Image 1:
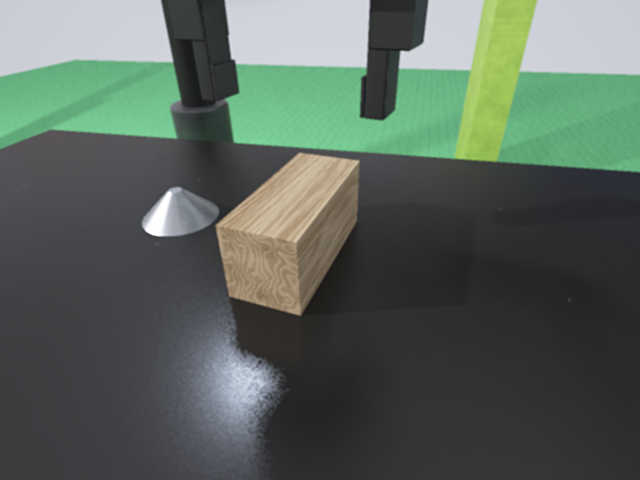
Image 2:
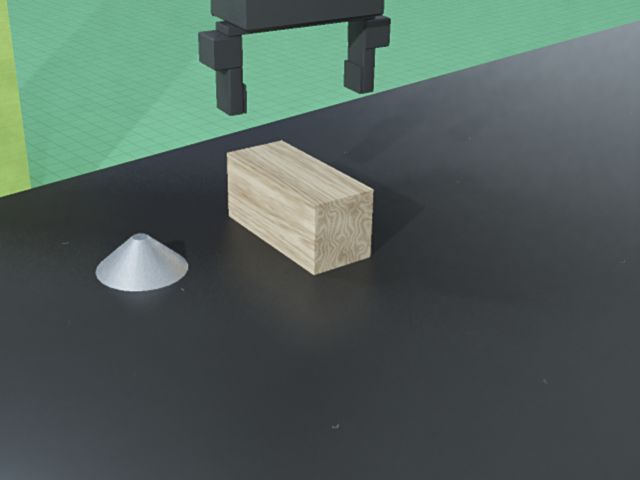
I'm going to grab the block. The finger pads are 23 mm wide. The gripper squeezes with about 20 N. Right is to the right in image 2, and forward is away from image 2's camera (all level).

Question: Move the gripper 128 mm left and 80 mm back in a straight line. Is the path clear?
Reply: Yes
